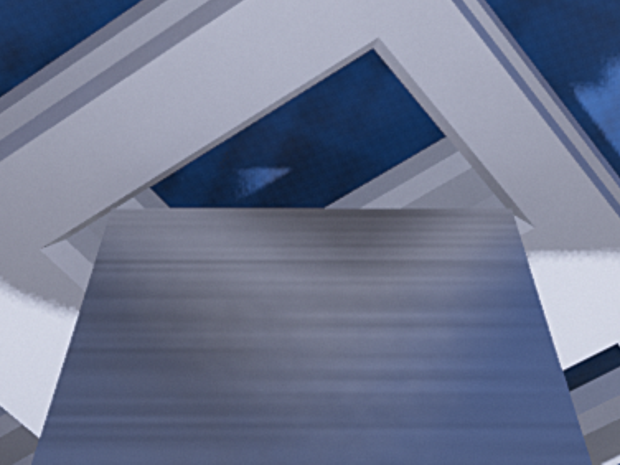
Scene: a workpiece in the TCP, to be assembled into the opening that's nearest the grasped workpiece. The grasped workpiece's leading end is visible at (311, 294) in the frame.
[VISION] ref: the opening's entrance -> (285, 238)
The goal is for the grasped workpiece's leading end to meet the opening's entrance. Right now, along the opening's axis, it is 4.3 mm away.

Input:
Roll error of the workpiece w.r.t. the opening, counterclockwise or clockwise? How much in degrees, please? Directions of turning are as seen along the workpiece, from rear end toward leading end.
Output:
Clockwise, 36°
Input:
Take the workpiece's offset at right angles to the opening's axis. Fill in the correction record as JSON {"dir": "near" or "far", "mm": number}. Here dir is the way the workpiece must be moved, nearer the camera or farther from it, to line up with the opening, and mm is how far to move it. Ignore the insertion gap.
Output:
{"dir": "near", "mm": 4.6}
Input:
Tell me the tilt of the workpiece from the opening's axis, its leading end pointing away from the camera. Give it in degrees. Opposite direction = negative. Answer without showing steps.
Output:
0
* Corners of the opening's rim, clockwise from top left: (61, 251), (374, 57), (513, 224), (211, 391)
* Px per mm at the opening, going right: 7.7
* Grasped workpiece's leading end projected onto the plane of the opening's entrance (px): (311, 265)
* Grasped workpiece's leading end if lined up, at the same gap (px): (284, 266)
